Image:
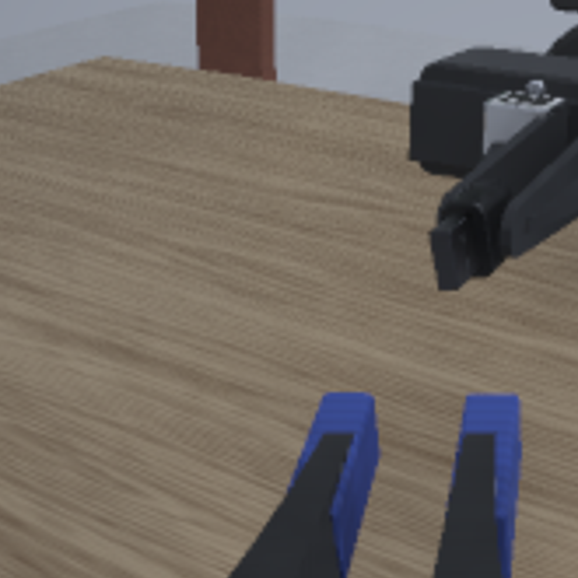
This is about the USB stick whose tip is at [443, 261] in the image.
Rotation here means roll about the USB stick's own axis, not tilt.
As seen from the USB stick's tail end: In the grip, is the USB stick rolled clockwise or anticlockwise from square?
clockwise
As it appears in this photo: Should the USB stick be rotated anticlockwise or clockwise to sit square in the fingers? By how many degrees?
12° clockwise
